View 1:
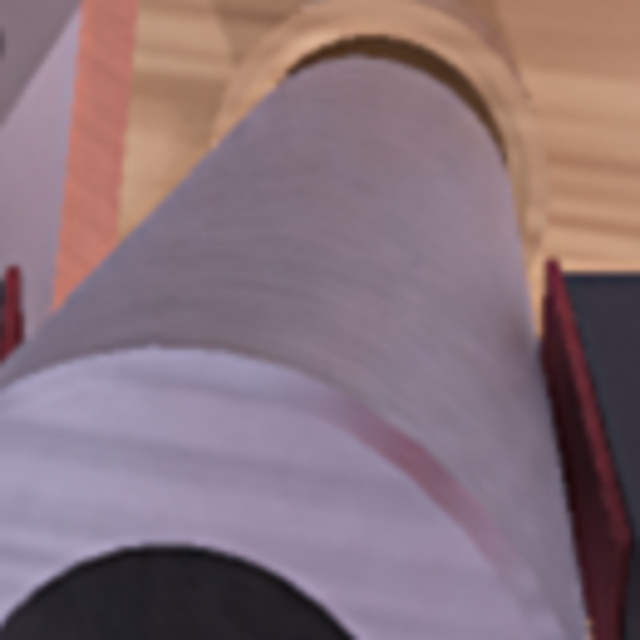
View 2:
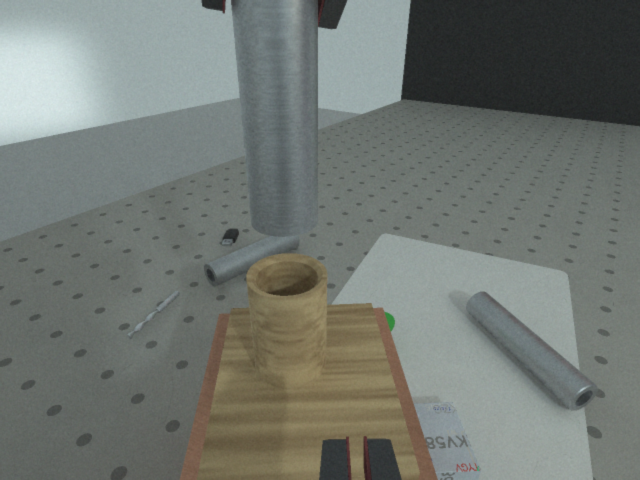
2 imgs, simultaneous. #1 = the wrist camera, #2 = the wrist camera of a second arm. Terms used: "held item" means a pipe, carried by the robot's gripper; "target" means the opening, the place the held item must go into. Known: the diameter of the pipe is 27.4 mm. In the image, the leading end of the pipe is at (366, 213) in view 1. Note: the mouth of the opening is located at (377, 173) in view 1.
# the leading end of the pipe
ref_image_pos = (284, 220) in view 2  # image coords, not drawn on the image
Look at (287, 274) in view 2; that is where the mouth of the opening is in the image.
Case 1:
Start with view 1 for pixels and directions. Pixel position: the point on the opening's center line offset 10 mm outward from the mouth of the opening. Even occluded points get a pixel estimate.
(373, 187)

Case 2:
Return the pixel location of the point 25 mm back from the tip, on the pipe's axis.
(351, 263)

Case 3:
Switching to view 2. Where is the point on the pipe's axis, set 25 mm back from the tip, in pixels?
(282, 161)

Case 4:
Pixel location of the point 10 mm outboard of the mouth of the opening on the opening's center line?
(286, 254)

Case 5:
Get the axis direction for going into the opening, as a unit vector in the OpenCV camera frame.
[0.00, 0.87, 0.49]

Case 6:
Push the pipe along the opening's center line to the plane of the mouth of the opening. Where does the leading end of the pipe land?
(287, 274)

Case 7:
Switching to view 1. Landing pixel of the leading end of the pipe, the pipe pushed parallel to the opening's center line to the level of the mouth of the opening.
(377, 174)
